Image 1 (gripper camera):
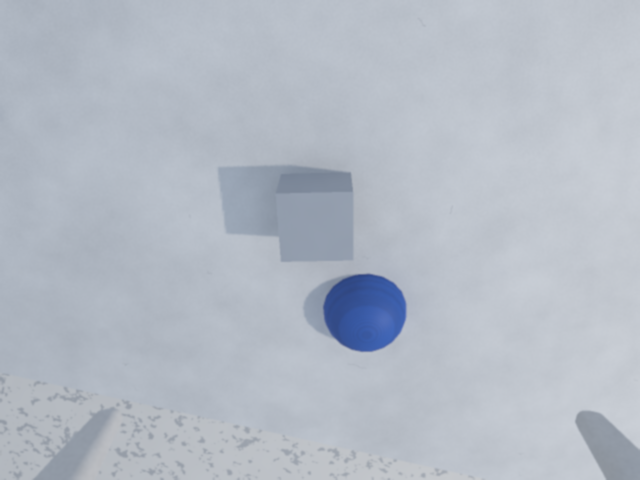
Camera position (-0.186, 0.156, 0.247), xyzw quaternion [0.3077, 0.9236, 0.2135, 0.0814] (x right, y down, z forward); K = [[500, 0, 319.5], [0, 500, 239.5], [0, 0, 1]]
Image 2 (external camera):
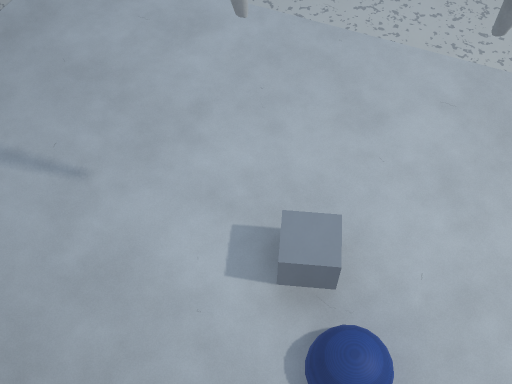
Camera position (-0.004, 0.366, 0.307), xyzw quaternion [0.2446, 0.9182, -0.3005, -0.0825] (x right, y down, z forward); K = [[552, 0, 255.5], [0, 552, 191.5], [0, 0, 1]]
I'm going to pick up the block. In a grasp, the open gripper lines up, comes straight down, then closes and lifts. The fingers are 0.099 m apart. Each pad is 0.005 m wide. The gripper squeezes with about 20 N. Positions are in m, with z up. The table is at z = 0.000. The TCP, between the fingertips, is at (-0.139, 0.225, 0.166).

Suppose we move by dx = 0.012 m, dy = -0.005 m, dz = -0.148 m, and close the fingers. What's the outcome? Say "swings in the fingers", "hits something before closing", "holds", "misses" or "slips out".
holds

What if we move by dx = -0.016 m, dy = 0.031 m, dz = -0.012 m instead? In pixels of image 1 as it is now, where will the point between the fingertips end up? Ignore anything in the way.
(466, 425)

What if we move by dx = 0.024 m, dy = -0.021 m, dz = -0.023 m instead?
(220, 339)
